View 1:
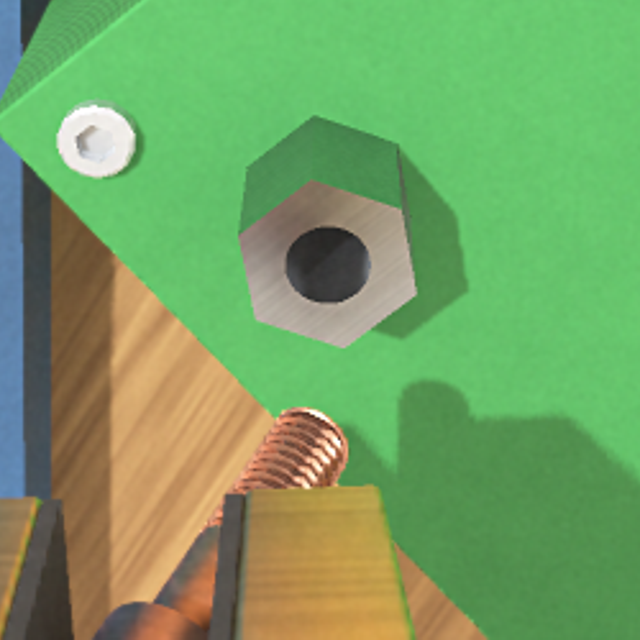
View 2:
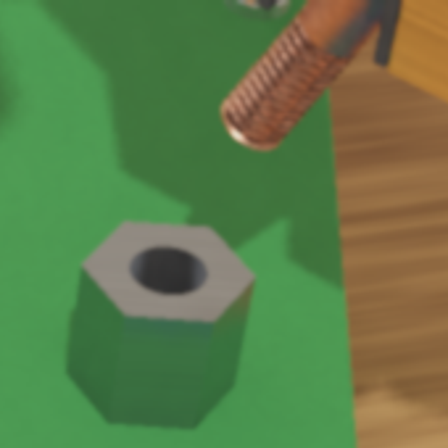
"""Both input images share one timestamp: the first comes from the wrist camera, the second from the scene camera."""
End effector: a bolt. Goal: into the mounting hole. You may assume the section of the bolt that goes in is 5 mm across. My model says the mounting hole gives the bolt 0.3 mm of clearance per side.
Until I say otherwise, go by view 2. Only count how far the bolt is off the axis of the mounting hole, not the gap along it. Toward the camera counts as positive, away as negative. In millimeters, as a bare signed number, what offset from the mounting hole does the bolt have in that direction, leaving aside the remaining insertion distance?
-4.6
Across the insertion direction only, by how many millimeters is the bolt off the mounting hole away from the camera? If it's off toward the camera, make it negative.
+4.6 mm
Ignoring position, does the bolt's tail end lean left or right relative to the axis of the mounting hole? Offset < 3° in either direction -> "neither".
right
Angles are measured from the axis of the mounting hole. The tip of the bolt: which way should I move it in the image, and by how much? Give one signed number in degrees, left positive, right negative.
-24°
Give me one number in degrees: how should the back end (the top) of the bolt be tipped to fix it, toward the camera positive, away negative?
-7°
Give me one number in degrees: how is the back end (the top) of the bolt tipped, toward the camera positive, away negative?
+7°
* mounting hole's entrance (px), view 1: [327, 265]
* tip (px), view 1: [313, 438]
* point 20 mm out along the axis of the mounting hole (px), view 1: [324, 452]
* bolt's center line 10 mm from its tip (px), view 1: [236, 557]
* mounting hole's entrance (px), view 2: [168, 270]
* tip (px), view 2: [250, 123]
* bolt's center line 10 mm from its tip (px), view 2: [329, 31]
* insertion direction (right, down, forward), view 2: [-0.01, 0.68, 0.73]
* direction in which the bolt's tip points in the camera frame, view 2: [-0.37, 0.46, 0.80]
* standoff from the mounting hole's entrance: 10.2 mm
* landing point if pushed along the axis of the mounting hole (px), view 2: [229, 240]
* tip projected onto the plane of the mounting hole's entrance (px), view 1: [316, 346]
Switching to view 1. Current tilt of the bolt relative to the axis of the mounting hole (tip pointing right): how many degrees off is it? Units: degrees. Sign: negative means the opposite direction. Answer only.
24
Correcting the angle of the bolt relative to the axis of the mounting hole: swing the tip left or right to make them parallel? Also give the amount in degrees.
left, 24°
